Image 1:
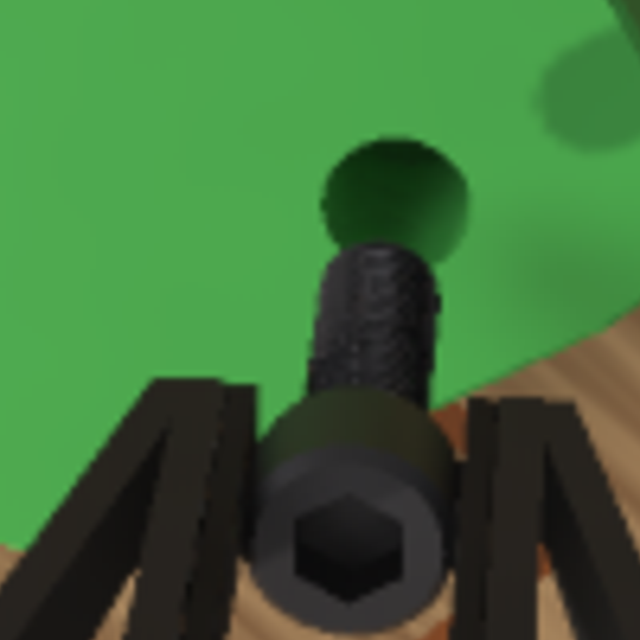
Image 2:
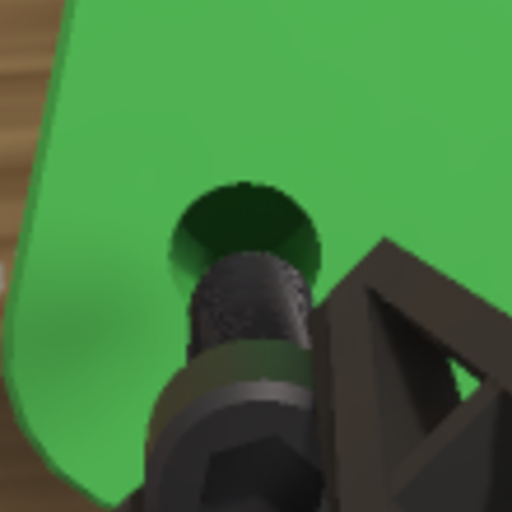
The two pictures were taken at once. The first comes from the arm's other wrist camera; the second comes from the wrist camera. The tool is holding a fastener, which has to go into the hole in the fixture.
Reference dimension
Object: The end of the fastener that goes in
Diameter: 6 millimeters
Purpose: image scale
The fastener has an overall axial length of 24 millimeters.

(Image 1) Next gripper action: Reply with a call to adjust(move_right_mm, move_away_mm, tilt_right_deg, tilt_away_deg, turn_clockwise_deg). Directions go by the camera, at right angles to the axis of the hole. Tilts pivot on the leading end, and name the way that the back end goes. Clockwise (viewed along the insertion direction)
adjust(0.3, 0.0, 0, 0, 0)
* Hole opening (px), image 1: [396, 206]
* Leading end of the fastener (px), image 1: [380, 292]
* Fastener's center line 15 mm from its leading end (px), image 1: [361, 443]
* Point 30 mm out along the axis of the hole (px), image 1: [358, 506]
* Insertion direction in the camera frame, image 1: [0.06, -0.33, 0.94]
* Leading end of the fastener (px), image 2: [251, 309]
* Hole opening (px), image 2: [244, 256]
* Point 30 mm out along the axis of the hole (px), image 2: [253, 463]
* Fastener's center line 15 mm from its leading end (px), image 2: [257, 417]
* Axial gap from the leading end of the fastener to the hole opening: 10 mm
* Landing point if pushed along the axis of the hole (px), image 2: [248, 252]
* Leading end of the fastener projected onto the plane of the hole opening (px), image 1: [391, 206]
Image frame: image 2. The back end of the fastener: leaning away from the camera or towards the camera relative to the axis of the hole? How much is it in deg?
0°
